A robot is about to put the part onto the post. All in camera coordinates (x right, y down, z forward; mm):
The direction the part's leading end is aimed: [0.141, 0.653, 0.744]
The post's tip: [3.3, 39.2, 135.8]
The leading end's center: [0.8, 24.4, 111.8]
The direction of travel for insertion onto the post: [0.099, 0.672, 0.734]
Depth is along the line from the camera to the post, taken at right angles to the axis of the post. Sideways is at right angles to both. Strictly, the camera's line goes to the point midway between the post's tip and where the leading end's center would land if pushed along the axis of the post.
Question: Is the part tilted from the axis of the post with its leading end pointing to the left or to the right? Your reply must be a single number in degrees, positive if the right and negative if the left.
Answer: 2.6
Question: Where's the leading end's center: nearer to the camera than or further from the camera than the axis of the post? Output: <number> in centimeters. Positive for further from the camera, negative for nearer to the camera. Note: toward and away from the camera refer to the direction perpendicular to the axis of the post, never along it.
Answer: -0.53
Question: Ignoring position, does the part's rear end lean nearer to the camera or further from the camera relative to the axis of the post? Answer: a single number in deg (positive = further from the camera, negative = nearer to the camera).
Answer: -0.8
